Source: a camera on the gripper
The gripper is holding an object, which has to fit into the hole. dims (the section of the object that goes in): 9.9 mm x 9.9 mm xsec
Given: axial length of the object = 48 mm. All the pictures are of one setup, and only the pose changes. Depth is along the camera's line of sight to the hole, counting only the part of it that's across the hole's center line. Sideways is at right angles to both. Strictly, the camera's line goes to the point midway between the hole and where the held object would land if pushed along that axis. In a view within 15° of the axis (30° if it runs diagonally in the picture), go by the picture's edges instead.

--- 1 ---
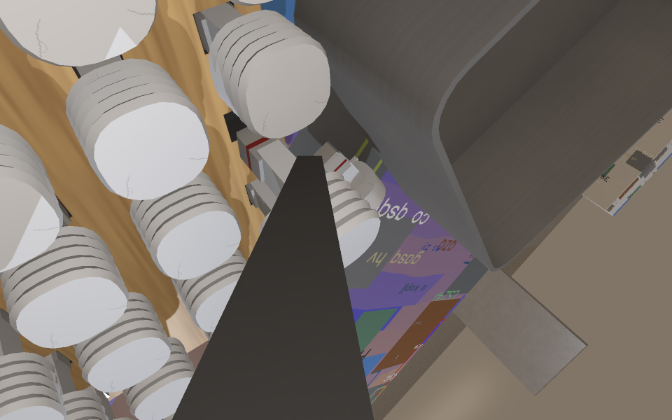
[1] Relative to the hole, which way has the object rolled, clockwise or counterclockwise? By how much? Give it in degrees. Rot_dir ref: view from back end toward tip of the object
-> 1° clockwise
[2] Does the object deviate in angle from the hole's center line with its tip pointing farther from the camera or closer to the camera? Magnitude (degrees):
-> 10° closer
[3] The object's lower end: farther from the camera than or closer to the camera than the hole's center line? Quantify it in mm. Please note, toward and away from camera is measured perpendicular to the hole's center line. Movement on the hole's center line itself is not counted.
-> 3.8 mm closer
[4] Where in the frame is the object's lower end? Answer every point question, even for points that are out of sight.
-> [249, 135]

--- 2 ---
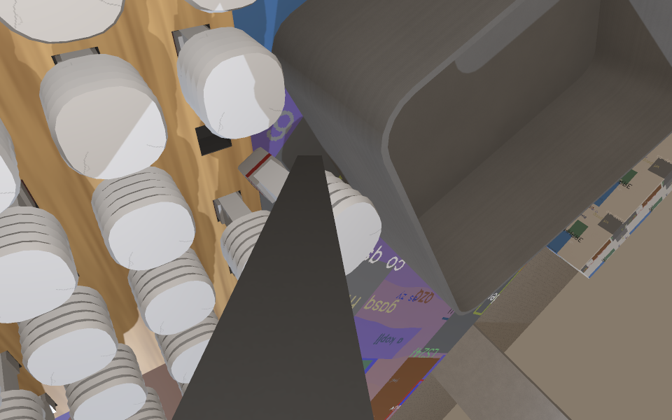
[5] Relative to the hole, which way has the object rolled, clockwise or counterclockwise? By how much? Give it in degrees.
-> 25° counterclockwise
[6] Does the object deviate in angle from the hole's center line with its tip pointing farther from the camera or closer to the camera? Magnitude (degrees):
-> 1° farther
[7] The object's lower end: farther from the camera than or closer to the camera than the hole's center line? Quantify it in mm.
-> 2.1 mm farther
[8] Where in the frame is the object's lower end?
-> [254, 164]

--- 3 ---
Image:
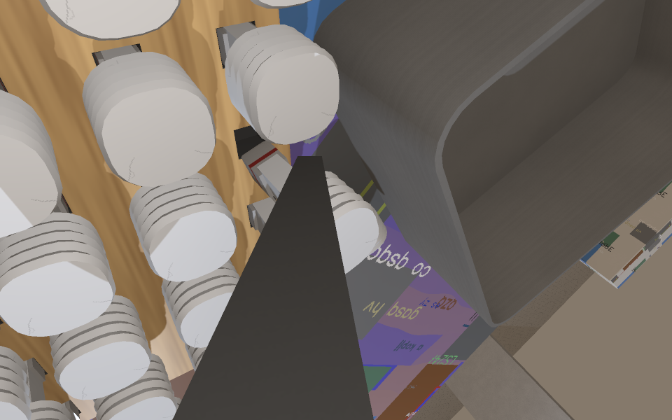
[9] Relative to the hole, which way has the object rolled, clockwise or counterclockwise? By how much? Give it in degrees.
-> 16° counterclockwise
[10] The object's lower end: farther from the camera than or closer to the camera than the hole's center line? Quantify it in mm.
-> 0.4 mm farther
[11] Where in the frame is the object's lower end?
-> [257, 157]

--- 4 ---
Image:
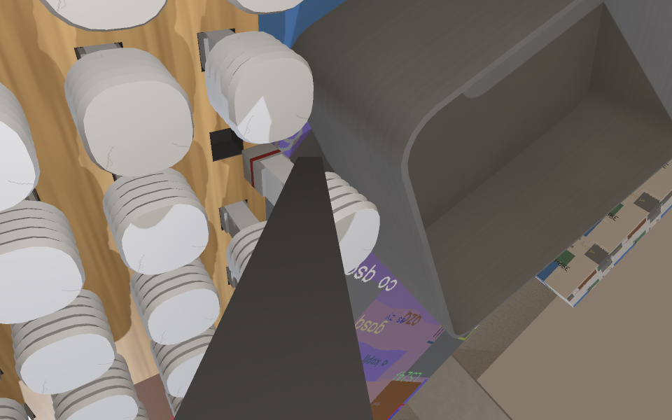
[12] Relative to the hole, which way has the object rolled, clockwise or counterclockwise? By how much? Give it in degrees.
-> 1° counterclockwise
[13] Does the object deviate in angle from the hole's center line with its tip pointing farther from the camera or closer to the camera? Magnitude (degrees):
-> 3° closer
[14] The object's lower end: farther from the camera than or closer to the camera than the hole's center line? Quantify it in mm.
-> 1.1 mm closer
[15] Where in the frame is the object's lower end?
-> [254, 157]

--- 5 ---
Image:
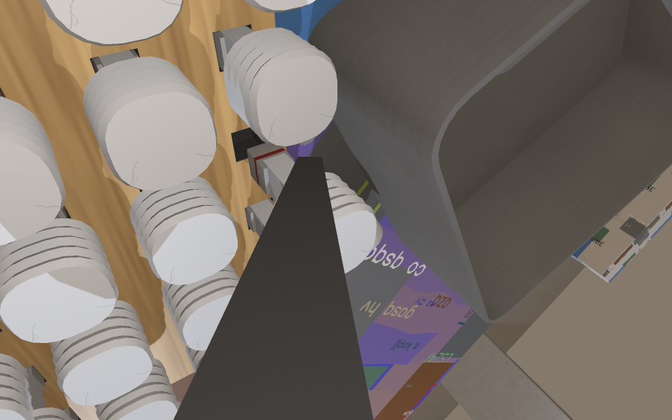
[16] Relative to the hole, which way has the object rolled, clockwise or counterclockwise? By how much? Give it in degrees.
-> 0°
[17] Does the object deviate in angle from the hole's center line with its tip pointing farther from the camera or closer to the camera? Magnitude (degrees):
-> 0°
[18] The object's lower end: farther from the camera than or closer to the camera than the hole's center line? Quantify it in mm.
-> 0.0 mm
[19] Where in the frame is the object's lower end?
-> [260, 155]

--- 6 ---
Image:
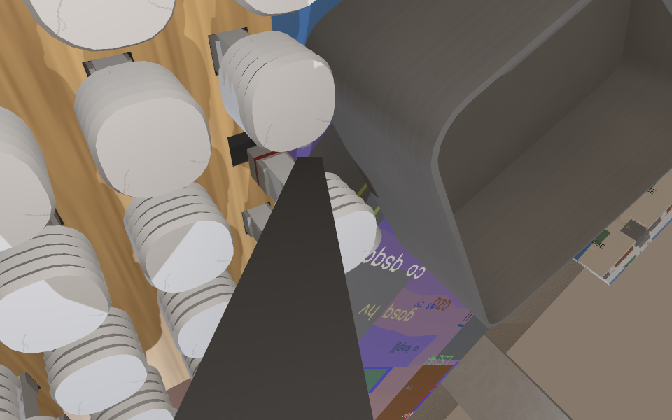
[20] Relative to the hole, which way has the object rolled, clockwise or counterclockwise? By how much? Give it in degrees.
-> 0°
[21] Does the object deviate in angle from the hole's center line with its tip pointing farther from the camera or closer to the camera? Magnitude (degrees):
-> 0°
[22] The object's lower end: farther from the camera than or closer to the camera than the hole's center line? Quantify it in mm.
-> 1.1 mm farther
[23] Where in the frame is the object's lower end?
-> [260, 155]

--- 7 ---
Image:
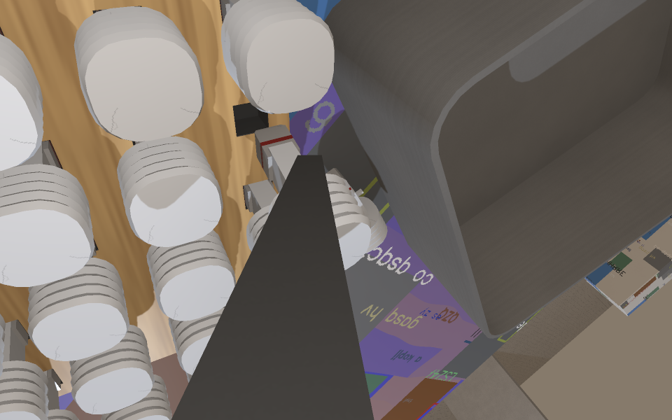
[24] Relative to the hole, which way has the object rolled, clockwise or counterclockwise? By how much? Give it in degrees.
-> 2° counterclockwise
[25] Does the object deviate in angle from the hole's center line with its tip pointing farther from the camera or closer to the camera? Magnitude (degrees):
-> 8° closer
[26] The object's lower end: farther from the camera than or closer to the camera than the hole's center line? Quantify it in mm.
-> 1.8 mm farther
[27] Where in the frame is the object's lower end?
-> [268, 137]

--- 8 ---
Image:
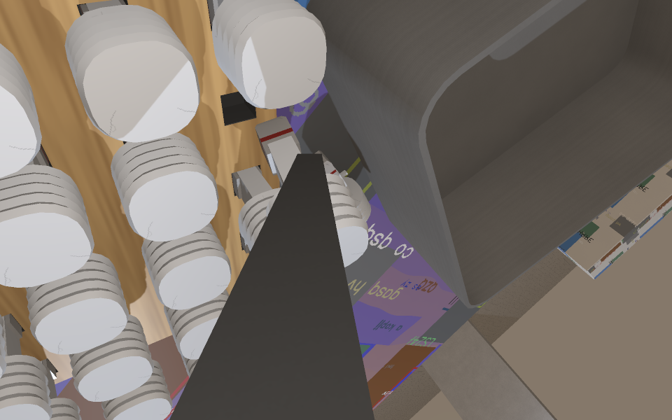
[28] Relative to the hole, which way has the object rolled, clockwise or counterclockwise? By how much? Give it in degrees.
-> 12° counterclockwise
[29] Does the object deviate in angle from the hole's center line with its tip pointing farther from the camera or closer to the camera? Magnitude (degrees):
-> 5° closer
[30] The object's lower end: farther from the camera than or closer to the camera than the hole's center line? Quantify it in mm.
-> 1.8 mm farther
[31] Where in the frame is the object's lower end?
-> [271, 129]
